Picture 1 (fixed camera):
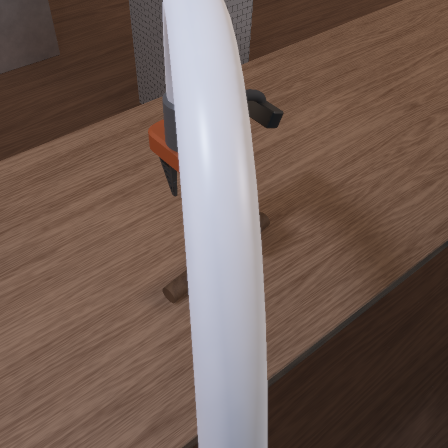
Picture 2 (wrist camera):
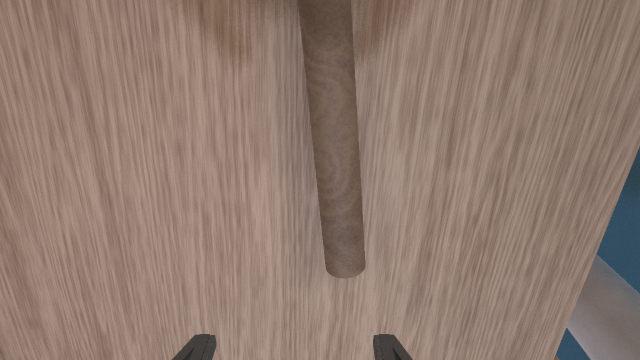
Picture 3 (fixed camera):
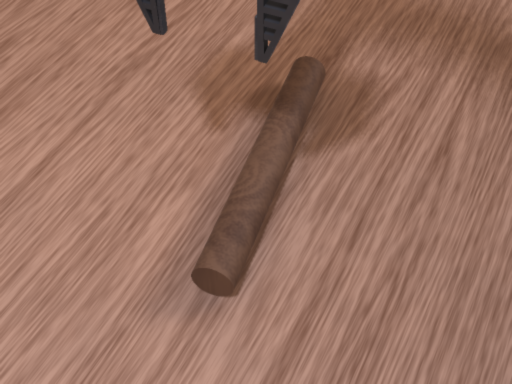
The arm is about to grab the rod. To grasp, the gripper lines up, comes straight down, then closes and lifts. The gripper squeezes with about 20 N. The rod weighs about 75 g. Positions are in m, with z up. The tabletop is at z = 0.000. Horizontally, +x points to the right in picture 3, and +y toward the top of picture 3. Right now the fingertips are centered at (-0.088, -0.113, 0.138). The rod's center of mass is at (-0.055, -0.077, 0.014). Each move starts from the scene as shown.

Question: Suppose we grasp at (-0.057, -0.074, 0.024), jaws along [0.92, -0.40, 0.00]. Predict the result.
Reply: It slips out of the fingers as they lift.

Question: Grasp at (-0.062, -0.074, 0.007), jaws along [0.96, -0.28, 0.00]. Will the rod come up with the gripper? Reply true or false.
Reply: true

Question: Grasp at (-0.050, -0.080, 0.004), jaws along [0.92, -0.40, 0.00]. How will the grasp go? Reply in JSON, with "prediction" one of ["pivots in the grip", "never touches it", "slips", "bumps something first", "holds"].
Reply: {"prediction": "holds"}
